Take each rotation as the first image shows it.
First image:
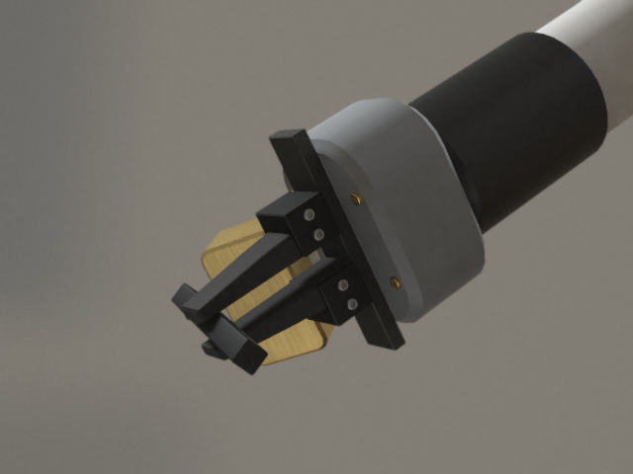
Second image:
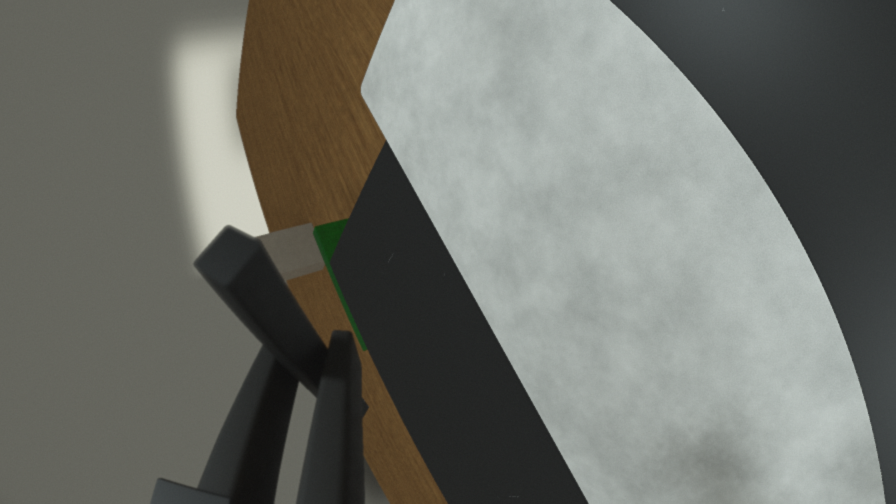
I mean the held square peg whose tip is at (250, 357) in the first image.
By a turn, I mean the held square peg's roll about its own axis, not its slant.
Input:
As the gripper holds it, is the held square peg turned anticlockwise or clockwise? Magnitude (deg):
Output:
anticlockwise, 25.6°
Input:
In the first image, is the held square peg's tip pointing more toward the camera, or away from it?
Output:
toward
